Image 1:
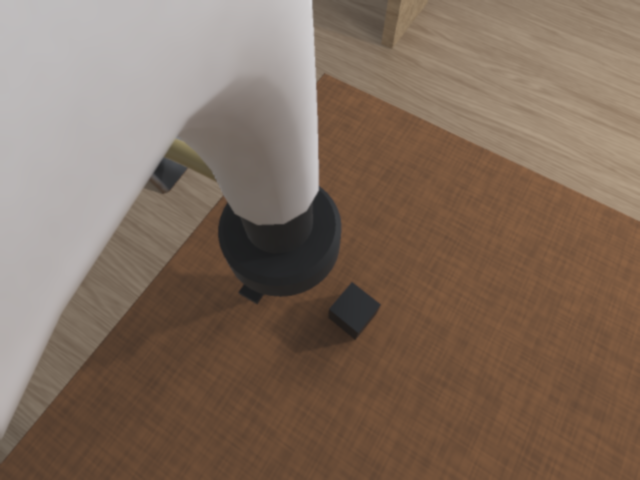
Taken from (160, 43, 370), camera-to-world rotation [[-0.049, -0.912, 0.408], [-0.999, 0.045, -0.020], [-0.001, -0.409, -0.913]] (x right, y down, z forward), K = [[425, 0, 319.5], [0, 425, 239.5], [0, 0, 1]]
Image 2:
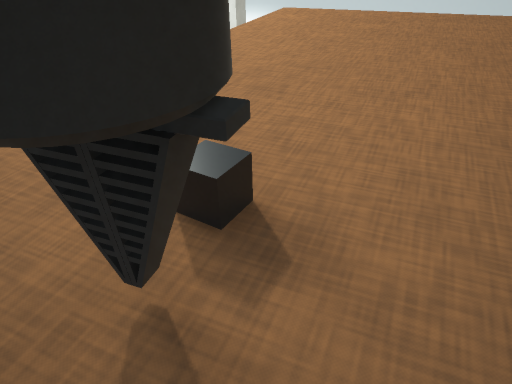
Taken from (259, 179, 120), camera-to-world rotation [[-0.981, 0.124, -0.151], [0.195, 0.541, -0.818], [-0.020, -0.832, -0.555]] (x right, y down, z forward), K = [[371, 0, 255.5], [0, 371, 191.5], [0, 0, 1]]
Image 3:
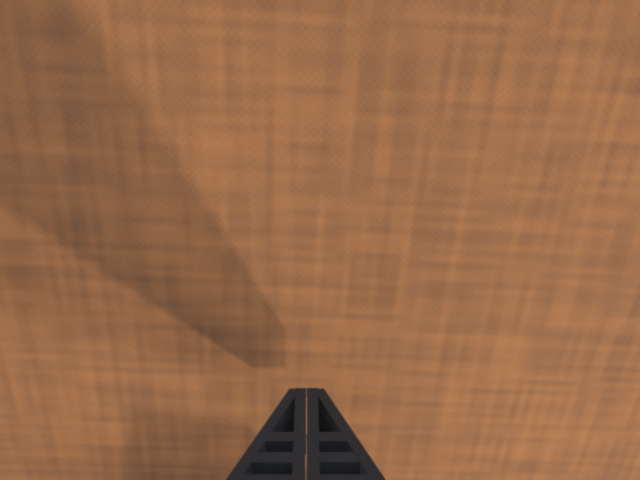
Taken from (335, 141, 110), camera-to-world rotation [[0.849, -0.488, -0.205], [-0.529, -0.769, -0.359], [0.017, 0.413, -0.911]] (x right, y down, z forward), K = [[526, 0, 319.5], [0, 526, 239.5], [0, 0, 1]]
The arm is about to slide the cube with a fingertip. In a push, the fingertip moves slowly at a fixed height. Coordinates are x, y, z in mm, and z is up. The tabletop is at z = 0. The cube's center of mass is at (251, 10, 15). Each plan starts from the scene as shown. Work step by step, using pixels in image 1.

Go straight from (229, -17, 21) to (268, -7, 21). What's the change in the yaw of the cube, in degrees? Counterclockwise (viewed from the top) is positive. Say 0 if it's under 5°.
Center of mass: (353, 311)
Path: (389, 334) to (371, 289)
Looking along the push, its line passes 20 mm right of the center of mass.
Pushing on the right turns it counterclockwise.
Answer: 45

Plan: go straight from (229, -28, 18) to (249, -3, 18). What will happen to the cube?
Center of mass: (353, 311)
Path: (401, 334) to (369, 312)
Looking along the push, its line passes 7 mm right of the center of mass.
Pushing on the right turns it counterclockwise.
Answer: It slides, and turns counterclockwise by about 10° (seen from above).

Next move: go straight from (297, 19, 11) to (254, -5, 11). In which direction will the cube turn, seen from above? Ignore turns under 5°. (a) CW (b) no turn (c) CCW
Center of mass: (353, 311)
Path: (339, 262) to (370, 307)
Looking along the push, its line passes 15 mm left of the center of mass.
Pushing on the left turns it clockwise.
Answer: a

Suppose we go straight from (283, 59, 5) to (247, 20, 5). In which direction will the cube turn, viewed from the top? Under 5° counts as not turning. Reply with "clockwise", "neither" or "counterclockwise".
Center of mass: (353, 311)
Path: (296, 281) to (341, 318)
Looking along the push, its line passes 9 mm right of the center of mass.
Pushing on the right turns it counterclockwise.
Answer: counterclockwise

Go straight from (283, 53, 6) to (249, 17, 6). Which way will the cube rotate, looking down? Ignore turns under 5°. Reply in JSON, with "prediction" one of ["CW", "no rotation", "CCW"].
Center of mass: (353, 311)
Path: (302, 281) to (345, 316)
Looking along the push, its line passes 6 mm right of the center of mass.
Pushing on the right turns it counterclockwise.
Answer: {"prediction": "CCW"}
